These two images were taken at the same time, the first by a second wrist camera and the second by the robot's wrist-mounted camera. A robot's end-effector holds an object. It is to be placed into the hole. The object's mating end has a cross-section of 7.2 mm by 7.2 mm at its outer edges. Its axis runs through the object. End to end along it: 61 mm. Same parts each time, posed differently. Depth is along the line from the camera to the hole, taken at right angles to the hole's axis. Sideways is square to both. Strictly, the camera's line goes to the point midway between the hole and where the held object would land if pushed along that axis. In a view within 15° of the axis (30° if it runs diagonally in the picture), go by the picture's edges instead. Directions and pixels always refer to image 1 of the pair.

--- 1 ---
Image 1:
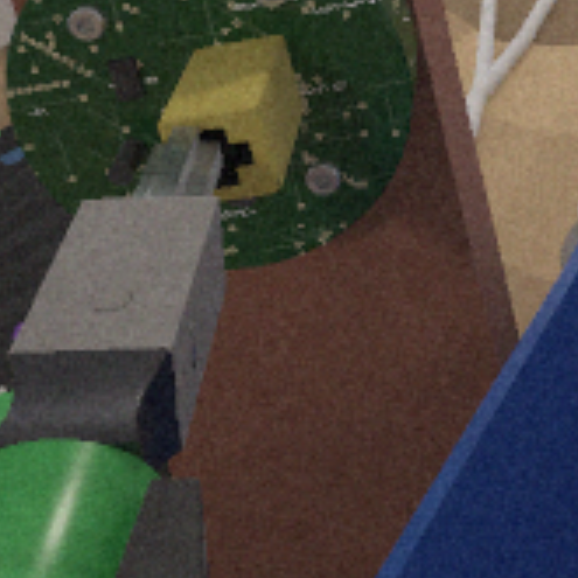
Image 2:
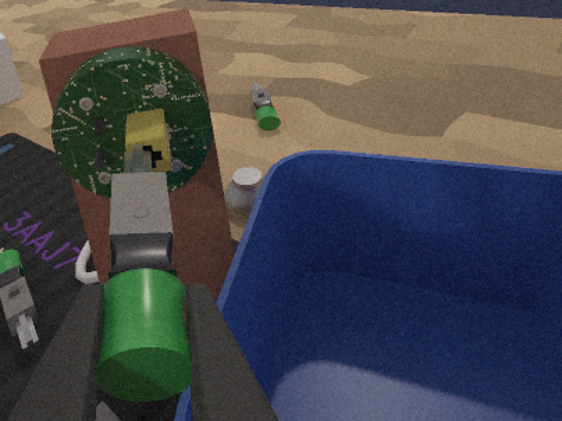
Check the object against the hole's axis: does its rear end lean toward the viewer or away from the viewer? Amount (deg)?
Away, 0.1°
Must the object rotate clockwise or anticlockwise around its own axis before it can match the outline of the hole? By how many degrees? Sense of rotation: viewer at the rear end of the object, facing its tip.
Anticlockwise, 10.8°
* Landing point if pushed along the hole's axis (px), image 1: [190, 149]
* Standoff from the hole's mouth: 0.5 mm

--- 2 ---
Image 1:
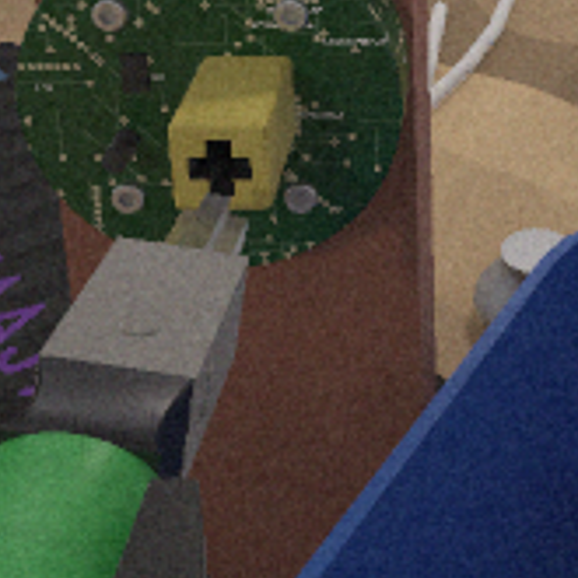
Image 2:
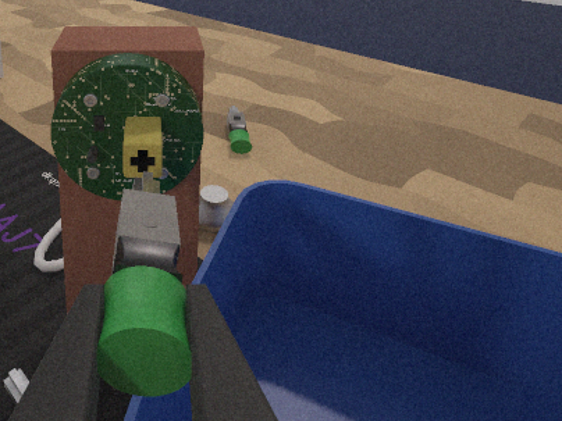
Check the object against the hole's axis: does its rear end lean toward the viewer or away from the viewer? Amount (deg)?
Toward, 8.6°
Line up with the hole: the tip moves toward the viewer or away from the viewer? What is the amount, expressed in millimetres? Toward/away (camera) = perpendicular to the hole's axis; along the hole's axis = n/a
Toward, 1.7 mm
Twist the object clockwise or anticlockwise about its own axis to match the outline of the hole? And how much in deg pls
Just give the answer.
Anticlockwise, 9.4°
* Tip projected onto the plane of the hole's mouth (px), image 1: [230, 185]
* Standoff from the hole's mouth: 7.5 mm

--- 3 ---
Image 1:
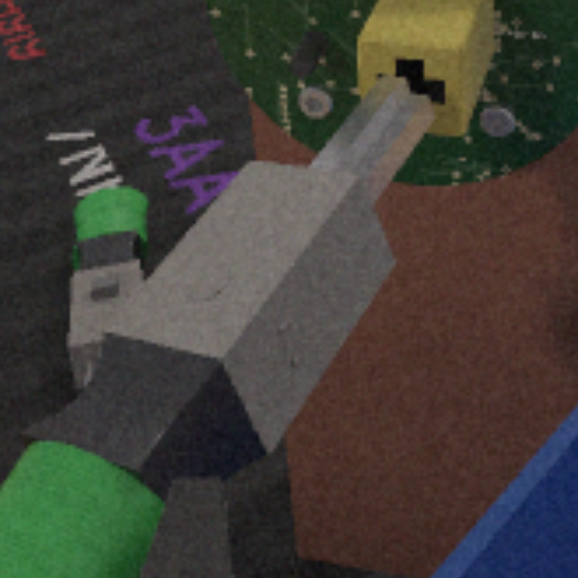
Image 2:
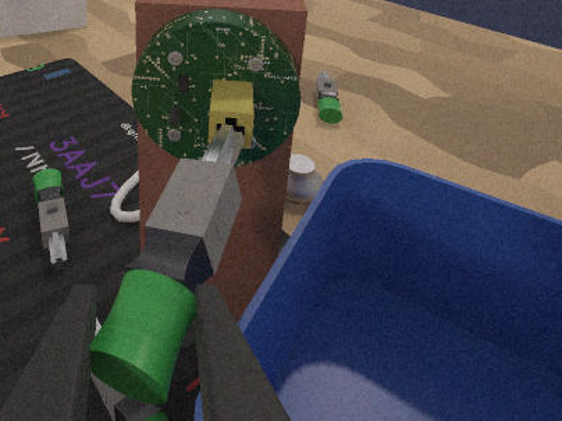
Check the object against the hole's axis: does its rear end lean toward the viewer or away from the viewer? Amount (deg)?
Away, 13.1°
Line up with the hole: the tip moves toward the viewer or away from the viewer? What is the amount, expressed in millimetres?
Away, 0.1 mm
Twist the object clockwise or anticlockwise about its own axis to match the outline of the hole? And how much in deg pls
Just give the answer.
Clockwise, 13.8°
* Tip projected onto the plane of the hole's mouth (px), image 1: [410, 88]
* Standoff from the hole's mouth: 2.5 mm

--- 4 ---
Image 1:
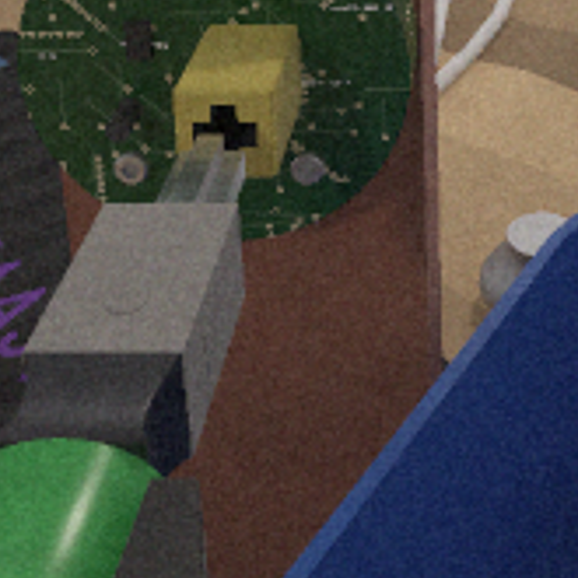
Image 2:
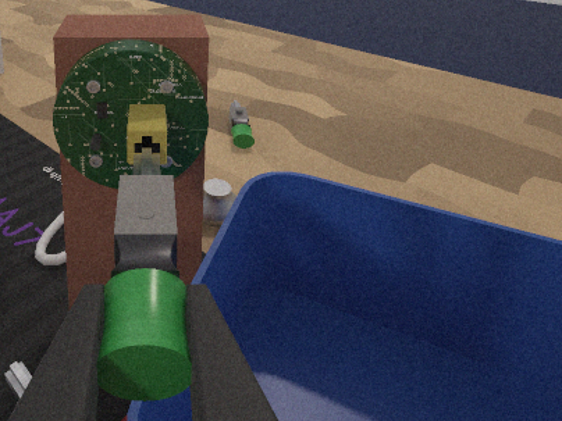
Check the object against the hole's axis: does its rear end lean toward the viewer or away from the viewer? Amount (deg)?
0.0°
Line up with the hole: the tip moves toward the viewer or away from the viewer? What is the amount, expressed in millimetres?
0.0 mm
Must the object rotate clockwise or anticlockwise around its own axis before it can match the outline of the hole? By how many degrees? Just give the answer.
0.0°
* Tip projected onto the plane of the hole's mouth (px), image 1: [225, 134]
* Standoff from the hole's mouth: 5.5 mm

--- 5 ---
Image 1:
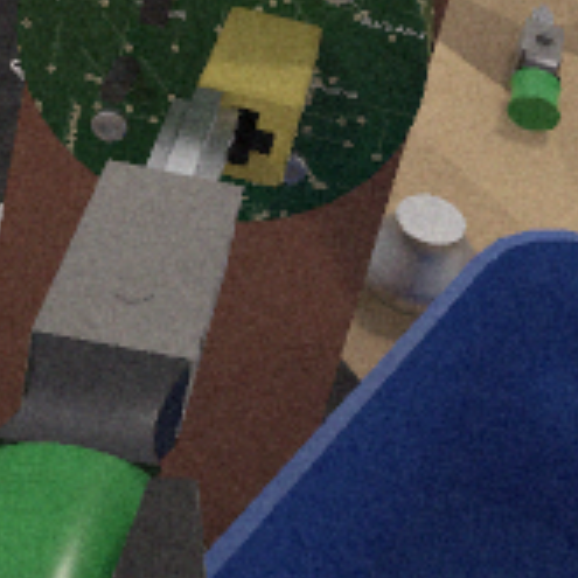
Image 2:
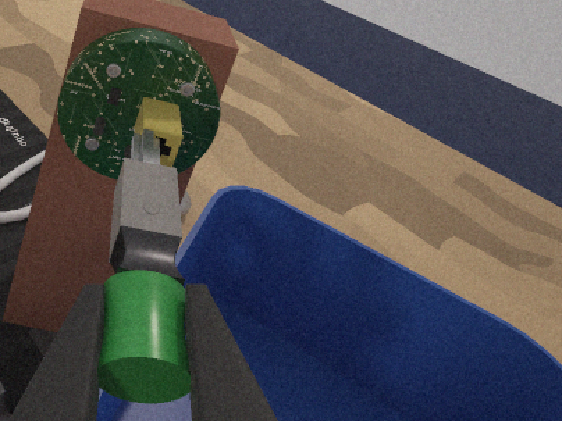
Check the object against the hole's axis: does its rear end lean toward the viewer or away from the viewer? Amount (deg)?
Away, 3.5°
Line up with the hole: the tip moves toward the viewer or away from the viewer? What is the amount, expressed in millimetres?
Away, 1.7 mm
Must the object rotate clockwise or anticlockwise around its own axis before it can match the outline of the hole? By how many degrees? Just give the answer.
Clockwise, 1.2°
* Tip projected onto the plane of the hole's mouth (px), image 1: [206, 111]
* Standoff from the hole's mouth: 0.4 mm
